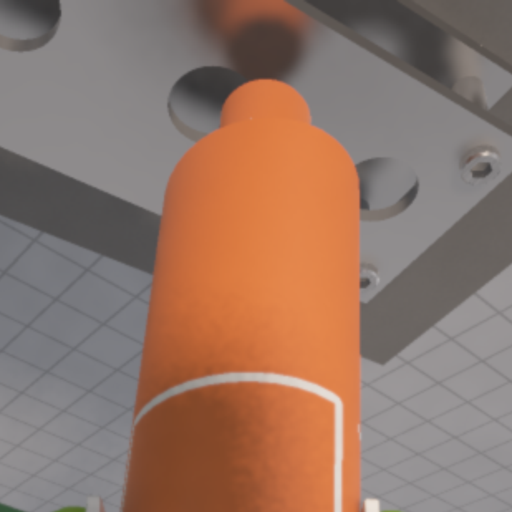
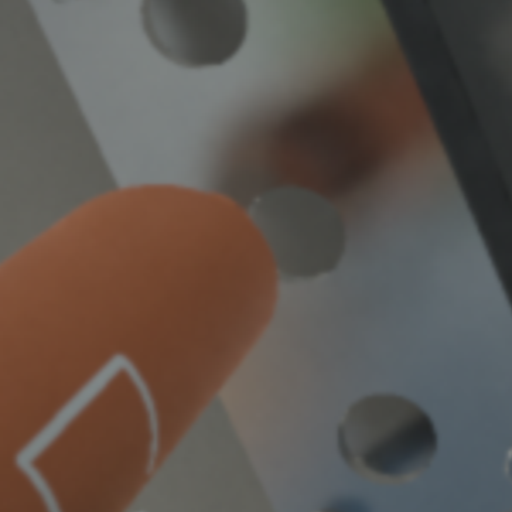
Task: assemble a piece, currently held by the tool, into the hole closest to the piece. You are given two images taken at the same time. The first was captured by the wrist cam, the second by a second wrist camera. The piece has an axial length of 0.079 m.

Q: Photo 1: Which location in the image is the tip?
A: (265, 117)
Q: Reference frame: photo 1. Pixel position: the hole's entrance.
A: (213, 107)
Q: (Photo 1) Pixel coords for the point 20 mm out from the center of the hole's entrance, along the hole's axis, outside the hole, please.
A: (209, 213)
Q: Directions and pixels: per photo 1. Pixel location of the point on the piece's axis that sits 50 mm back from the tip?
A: (242, 445)
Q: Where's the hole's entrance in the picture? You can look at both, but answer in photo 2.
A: (294, 235)
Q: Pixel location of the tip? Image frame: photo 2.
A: (208, 237)
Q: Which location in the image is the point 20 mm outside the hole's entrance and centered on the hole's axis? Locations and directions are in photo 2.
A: (231, 292)
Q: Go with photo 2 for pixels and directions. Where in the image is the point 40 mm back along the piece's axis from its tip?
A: (54, 386)
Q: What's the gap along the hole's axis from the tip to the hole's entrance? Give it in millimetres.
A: 6.5 mm
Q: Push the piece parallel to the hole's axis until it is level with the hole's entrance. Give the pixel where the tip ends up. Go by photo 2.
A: (229, 221)
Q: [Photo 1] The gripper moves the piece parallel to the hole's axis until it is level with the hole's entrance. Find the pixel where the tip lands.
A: (265, 84)
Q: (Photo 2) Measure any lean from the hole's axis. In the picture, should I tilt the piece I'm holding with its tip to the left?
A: No
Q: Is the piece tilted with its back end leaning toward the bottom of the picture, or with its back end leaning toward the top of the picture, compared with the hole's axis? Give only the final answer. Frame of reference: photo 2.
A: Down
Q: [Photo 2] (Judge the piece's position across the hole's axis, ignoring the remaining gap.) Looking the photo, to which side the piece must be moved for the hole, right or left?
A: Right
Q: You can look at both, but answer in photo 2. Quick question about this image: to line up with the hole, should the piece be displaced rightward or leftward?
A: It should be displaced rightward.
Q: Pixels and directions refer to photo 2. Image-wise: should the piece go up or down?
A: Down
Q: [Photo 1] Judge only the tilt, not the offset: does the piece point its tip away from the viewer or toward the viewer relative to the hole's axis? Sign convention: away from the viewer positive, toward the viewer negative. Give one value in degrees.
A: 0
